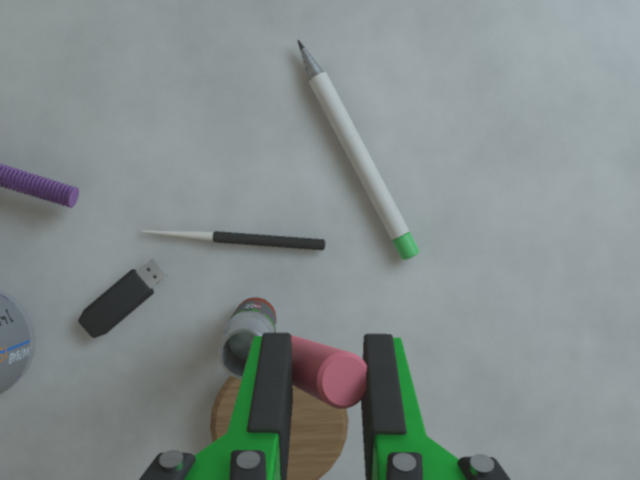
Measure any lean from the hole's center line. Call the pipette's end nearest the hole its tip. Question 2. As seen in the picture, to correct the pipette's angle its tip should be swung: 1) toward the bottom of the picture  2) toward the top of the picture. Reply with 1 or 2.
2
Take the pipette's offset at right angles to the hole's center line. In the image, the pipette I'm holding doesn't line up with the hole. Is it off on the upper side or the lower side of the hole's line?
upper
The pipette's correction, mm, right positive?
-3.6 mm
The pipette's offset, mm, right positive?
3.6 mm
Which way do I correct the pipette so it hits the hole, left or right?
left
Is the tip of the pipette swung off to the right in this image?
No.
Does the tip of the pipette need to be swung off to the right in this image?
Yes.
